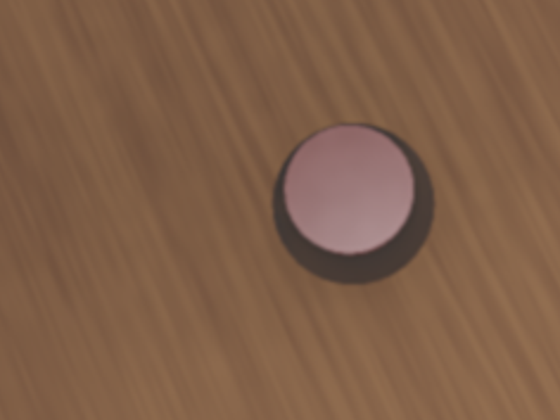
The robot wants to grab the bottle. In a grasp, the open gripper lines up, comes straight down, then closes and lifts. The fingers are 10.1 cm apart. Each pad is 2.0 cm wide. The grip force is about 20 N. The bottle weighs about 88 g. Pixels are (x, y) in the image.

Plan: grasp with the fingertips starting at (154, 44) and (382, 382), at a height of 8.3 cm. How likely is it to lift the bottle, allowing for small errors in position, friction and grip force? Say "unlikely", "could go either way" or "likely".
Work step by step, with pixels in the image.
Way in: clear.
The fingers overlap it by 1.8 cm from their tips.
They only catch its edge, so the first finger pushes it aside.
Answer: unlikely
